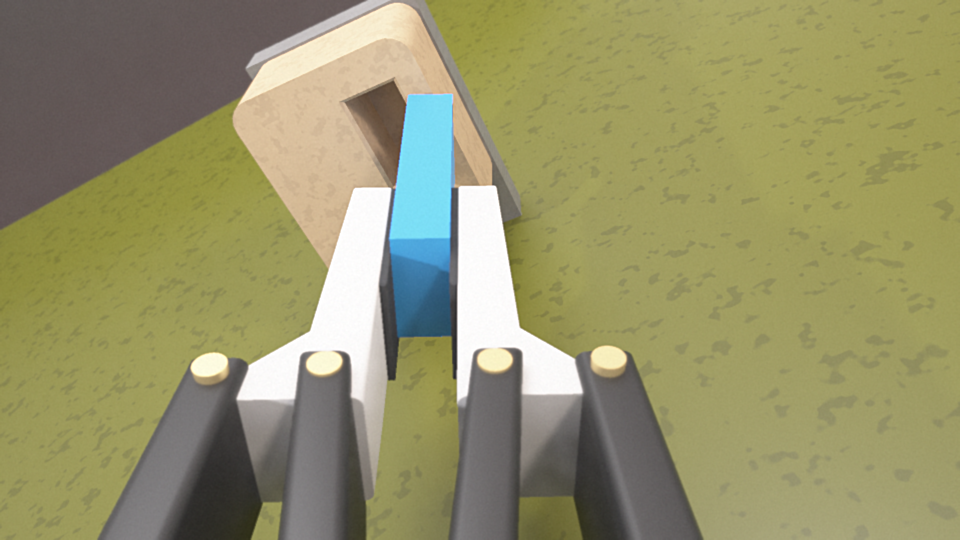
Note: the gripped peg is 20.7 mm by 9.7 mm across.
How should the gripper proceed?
Twist the gripped peg 24° anticlockwise, as seen from its rear end. Move the gripped peg 8.8 mm to the left and 3.3 mm away from the viewer. Then slide it straight in.
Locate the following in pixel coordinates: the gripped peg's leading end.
(432, 137)
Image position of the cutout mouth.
(393, 137)
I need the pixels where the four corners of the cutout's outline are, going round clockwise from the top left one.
(343, 103), (393, 81), (440, 168), (393, 188)
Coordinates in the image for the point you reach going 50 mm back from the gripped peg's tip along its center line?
(424, 263)
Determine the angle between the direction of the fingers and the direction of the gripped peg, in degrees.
0°
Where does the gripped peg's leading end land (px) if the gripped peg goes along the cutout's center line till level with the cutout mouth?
(433, 130)
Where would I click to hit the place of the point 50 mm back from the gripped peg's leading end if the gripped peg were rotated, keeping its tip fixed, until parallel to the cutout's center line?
(417, 258)
